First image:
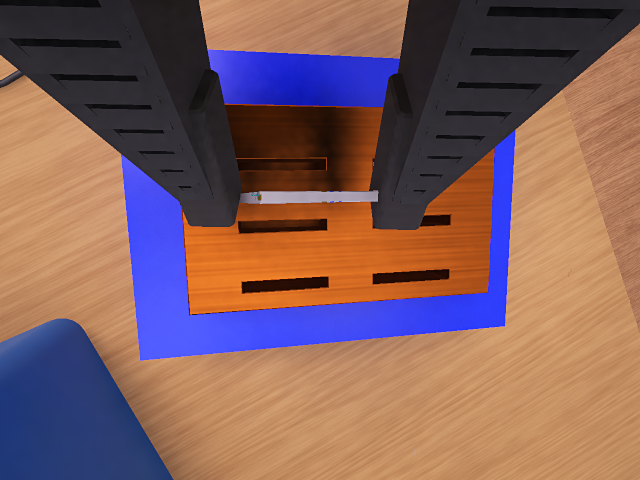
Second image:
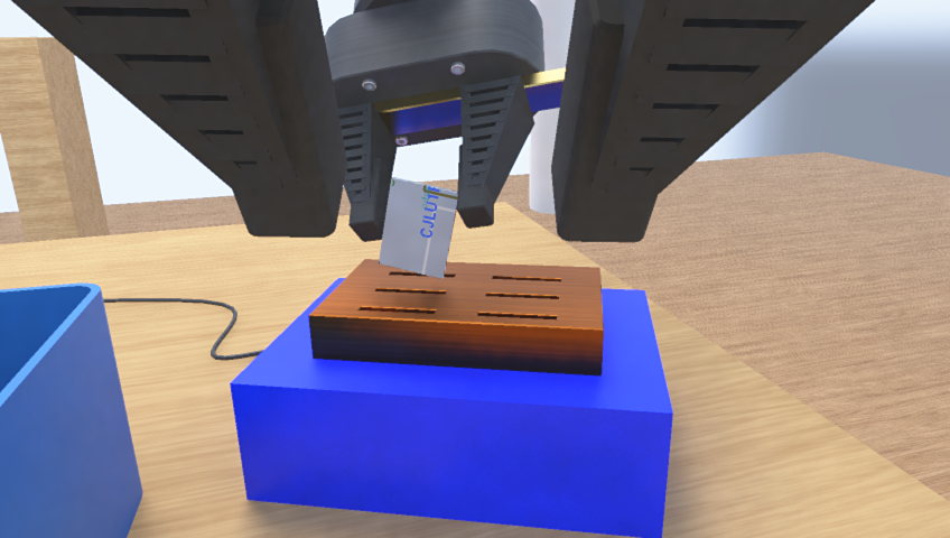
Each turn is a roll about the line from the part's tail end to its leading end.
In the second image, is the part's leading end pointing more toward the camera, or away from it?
away
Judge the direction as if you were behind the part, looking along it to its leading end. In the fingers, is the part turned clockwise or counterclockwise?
counterclockwise
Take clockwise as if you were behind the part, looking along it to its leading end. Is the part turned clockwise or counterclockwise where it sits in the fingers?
counterclockwise
